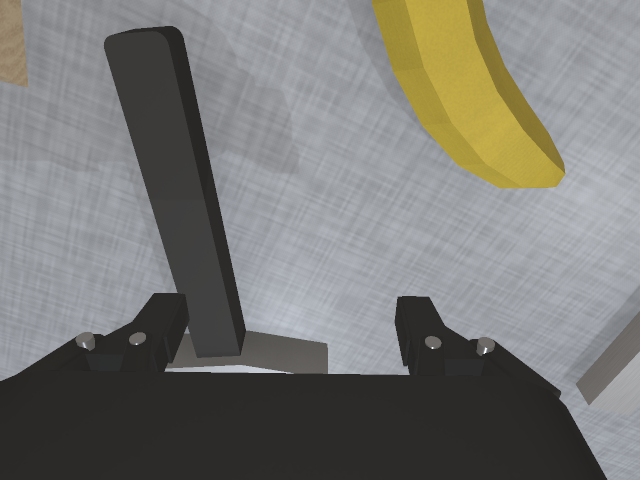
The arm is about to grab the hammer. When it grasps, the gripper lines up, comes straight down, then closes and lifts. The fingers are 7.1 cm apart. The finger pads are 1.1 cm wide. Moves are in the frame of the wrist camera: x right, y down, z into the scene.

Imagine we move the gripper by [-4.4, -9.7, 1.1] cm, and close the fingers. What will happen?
It swings in the fingers, since they grip too far from its center of mass.

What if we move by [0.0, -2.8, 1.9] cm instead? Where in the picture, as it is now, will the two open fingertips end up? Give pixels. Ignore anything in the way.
[202, 225] and [387, 227]

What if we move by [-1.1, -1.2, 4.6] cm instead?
[193, 264] and [352, 266]

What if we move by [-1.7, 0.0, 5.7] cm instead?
[186, 288] and [337, 290]
